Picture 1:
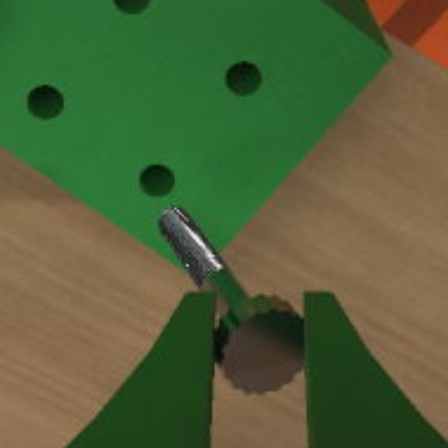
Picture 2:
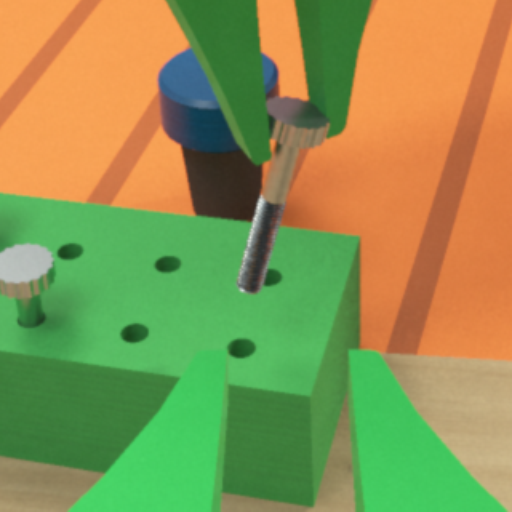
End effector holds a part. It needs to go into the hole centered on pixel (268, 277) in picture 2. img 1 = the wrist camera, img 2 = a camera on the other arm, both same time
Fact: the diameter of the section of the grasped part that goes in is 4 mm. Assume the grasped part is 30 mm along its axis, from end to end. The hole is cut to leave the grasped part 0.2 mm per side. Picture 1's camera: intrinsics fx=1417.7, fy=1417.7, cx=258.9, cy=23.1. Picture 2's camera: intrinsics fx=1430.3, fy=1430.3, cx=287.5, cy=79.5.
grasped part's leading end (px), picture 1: (172, 221)
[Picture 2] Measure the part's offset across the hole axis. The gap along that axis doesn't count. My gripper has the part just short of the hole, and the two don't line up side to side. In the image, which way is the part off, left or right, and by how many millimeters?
Left, 3 mm
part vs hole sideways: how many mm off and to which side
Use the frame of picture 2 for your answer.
3 mm, left
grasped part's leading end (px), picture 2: (248, 287)
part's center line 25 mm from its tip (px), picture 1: (249, 328)
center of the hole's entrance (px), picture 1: (243, 79)
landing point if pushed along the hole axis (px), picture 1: (171, 180)
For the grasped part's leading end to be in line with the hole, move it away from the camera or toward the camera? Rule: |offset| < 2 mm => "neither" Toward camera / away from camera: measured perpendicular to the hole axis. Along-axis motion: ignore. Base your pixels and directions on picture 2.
away
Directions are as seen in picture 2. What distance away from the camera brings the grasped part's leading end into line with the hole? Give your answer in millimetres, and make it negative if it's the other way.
16
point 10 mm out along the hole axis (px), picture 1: (248, 109)
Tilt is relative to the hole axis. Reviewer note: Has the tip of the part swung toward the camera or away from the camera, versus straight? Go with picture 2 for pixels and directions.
The tip has swung 6° toward the camera.
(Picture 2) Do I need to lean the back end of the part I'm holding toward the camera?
Yes.
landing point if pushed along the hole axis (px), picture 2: (251, 344)
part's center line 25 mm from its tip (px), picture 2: (289, 142)
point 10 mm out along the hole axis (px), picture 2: (266, 228)
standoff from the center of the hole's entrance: 11 mm
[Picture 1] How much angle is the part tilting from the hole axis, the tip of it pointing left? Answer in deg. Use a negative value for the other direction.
17
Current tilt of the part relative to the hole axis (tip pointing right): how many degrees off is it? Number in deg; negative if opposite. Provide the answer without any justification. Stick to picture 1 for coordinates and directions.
-17
